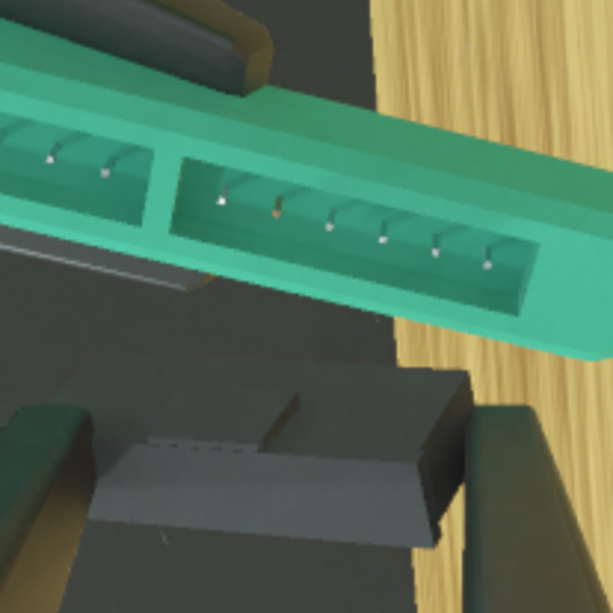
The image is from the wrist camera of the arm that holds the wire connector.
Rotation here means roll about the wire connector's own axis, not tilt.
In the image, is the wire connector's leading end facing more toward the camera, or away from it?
away
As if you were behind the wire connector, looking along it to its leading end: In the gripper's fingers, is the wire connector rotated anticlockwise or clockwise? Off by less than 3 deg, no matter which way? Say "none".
anticlockwise
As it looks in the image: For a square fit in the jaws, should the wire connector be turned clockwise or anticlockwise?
clockwise
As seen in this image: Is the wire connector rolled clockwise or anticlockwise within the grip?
anticlockwise
